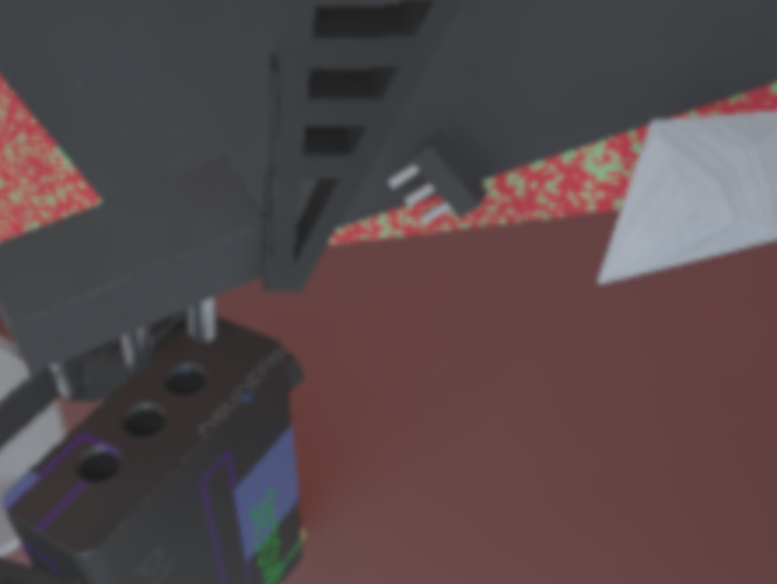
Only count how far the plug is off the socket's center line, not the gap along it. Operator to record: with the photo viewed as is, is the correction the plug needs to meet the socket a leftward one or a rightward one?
Leftward
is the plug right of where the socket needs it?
yes
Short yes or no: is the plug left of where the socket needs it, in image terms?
No
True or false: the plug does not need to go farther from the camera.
True
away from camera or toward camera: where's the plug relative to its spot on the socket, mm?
away from camera, 1.7 mm
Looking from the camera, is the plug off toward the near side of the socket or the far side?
Far side
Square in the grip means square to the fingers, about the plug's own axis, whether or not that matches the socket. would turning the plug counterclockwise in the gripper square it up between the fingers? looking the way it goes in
no
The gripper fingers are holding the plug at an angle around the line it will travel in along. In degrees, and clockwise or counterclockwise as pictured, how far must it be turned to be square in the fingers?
24 degrees, clockwise
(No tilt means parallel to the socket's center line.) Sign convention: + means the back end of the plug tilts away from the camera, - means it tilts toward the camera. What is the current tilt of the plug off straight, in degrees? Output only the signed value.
-20
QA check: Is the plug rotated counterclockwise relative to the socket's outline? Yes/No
No
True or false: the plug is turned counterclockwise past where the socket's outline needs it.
False
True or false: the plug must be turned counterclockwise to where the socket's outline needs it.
True
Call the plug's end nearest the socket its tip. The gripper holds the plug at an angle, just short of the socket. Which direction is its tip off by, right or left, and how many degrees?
Left, 3 degrees
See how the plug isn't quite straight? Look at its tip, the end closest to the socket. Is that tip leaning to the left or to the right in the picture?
Left
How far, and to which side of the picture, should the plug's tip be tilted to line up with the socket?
3° to the right
